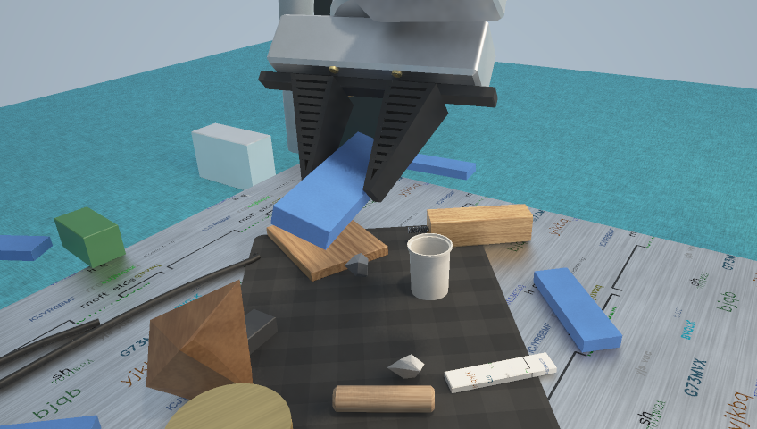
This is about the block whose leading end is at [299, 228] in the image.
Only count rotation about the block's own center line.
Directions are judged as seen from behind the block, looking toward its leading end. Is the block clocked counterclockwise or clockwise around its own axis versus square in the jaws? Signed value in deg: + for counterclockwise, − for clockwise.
18
